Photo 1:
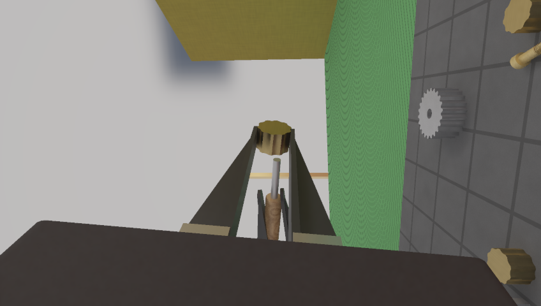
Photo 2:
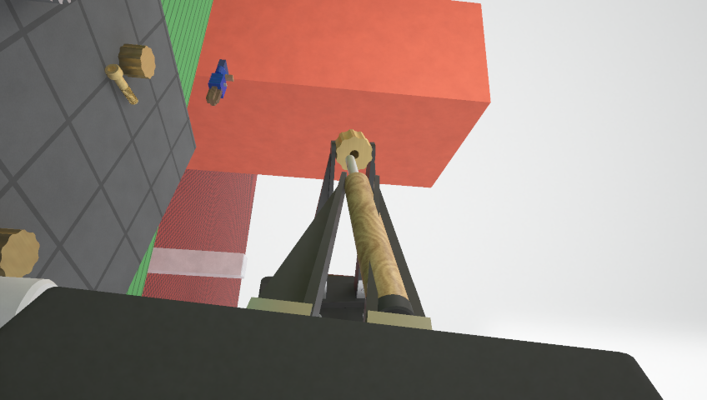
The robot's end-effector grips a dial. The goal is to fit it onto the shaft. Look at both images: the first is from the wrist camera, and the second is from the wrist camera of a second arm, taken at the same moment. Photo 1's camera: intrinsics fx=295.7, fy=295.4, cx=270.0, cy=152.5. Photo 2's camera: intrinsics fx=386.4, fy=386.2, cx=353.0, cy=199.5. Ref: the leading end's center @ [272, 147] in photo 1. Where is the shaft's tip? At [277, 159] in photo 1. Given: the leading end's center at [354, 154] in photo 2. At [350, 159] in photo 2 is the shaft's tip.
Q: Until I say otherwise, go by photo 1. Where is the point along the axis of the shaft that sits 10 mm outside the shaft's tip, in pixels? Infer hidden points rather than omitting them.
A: [278, 146]
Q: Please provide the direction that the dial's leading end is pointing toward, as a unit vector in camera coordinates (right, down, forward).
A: [-0.09, 0.86, 0.50]
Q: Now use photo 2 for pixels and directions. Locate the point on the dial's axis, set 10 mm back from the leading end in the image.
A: [352, 149]
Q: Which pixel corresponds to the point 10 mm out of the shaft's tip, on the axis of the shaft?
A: [348, 153]
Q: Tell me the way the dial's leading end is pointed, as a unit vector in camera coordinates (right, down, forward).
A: [0.14, 0.45, -0.88]
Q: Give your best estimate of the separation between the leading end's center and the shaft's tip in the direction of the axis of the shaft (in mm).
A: 9.7 mm
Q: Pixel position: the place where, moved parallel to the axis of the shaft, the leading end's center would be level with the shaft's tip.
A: [356, 160]
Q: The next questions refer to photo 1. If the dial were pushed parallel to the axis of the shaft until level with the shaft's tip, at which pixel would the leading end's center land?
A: [271, 159]
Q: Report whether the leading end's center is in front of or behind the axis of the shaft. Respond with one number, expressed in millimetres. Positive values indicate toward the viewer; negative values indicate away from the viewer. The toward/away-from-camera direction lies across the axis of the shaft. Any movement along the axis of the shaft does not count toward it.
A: 0.7
